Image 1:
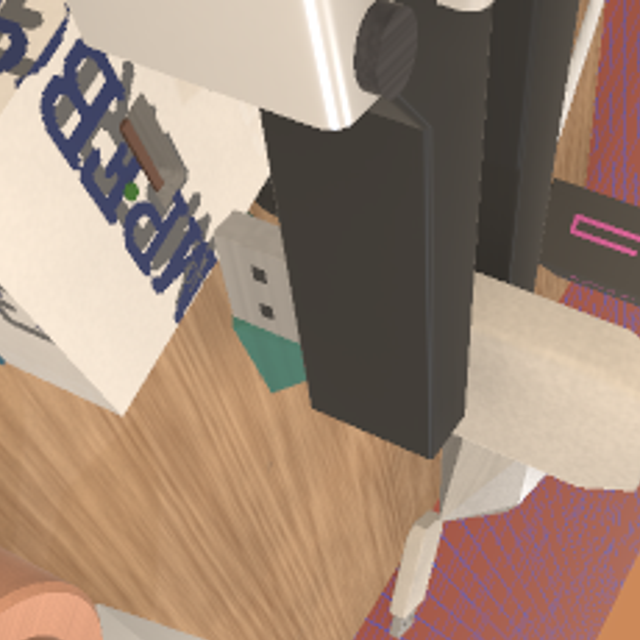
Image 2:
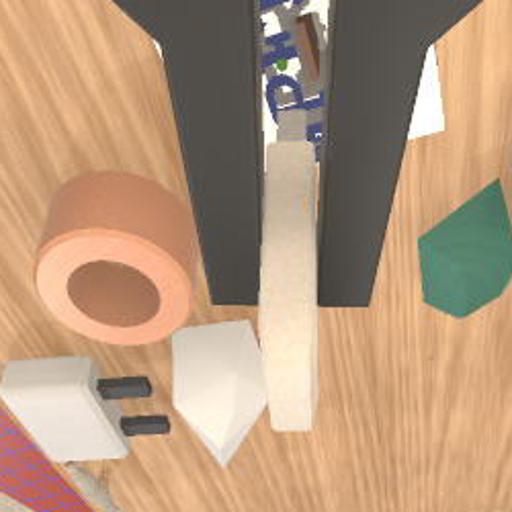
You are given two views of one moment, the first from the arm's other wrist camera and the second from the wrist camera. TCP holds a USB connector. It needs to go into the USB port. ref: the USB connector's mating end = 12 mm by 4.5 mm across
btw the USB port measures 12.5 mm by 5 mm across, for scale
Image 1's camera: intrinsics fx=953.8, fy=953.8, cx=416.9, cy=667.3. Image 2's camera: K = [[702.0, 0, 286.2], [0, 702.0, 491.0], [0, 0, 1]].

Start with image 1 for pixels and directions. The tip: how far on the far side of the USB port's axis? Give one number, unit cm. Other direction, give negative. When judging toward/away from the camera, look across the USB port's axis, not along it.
0.35
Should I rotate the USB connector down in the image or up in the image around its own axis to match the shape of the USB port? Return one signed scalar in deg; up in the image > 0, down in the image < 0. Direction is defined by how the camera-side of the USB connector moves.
-15
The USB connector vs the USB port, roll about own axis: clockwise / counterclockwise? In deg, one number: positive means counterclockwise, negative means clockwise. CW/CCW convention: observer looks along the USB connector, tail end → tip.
-15
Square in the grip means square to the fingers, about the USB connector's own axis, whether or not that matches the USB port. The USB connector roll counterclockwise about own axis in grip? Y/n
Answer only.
yes
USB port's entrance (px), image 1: [154, 152]
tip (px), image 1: [232, 264]
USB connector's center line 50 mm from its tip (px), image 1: [631, 425]
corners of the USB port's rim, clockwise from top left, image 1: [141, 90], [186, 175], [165, 209], [117, 127]
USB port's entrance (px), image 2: [313, 54]
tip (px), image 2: [293, 143]
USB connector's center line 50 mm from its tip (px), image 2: [289, 384]
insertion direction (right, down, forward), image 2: [0.01, -0.88, 0.48]
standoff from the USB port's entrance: 1.12 cm
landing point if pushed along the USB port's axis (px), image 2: [293, 102]
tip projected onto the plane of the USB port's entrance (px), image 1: [154, 232]
